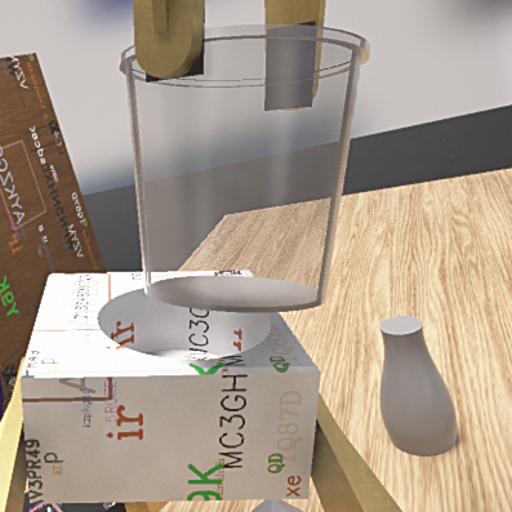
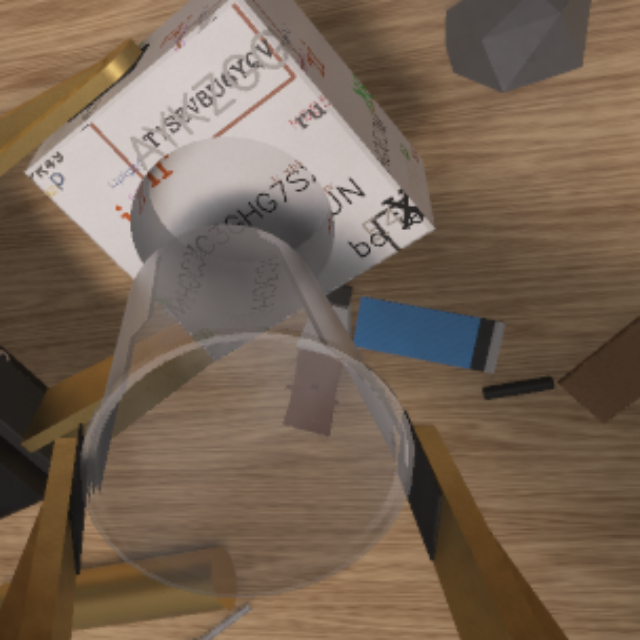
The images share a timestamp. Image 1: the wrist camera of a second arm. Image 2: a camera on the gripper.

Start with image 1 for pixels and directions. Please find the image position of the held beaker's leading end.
(232, 292)
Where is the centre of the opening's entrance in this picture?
(182, 316)
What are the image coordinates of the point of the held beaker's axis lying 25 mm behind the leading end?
(234, 192)
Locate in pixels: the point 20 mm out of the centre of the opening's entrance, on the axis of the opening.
(183, 247)
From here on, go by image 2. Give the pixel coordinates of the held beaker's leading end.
(223, 312)
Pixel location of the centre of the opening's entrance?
(230, 230)
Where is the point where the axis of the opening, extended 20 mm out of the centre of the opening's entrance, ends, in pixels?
(221, 279)
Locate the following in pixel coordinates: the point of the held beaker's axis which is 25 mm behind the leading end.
(232, 372)
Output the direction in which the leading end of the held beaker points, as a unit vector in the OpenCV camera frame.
[-0.02, -0.45, 0.89]
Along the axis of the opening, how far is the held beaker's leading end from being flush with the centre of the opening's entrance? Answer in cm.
1.11 cm
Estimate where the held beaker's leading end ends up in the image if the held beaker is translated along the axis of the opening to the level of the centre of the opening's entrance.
(227, 284)
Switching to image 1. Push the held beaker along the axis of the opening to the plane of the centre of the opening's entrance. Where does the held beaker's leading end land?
(230, 332)
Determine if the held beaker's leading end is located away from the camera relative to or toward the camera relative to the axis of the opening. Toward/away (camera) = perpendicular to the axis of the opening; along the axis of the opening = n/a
toward
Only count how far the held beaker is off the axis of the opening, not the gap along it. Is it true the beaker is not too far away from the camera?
Yes
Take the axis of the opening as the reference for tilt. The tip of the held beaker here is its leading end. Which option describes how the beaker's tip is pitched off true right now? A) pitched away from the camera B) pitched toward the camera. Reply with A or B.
B
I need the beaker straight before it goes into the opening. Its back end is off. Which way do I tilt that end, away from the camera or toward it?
Toward the camera.
